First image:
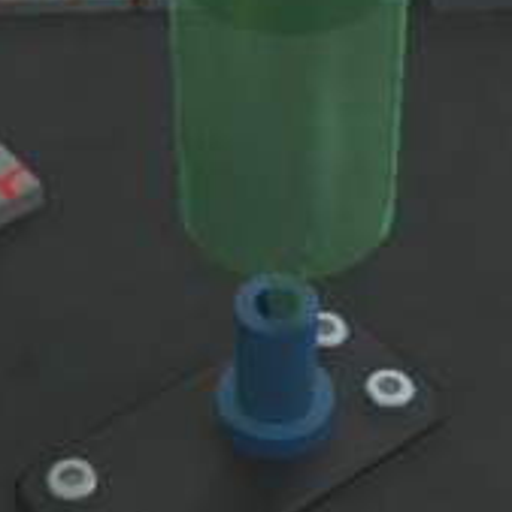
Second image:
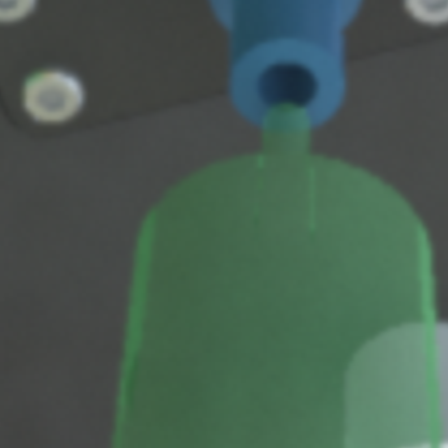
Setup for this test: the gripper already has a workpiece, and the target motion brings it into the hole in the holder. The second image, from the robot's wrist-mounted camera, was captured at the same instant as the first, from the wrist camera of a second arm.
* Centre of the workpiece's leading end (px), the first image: (286, 314)

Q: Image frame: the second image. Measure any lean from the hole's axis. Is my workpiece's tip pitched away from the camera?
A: No.
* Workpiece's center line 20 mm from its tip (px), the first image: (286, 172)
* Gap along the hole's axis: 0.0009 m
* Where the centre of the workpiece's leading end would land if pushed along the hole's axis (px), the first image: (286, 320)
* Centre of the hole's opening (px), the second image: (287, 86)
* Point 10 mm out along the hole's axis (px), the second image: (288, 168)
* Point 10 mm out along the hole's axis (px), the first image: (278, 233)

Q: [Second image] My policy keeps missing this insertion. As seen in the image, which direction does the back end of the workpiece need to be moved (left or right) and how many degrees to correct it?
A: Right, 2 degrees

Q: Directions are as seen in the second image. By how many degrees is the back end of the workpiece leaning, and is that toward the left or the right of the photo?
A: 2°, toward the left.
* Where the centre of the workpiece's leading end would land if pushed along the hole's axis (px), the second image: (286, 114)
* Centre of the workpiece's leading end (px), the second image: (287, 121)
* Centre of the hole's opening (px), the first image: (276, 303)
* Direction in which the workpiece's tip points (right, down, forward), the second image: [0.03, -0.59, 0.80]
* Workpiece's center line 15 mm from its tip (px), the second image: (283, 255)

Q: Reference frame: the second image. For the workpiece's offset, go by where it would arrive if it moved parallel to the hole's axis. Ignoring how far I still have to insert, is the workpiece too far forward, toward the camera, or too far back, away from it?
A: It's too far back.
